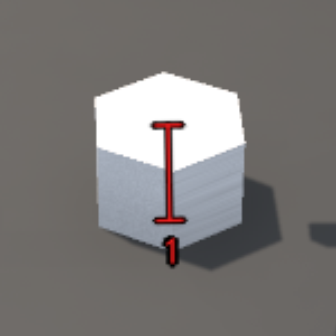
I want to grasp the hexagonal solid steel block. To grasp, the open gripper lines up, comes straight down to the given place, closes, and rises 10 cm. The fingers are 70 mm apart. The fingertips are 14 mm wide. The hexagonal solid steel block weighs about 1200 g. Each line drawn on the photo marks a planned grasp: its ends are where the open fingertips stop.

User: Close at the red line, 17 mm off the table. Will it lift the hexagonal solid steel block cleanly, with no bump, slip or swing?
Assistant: No
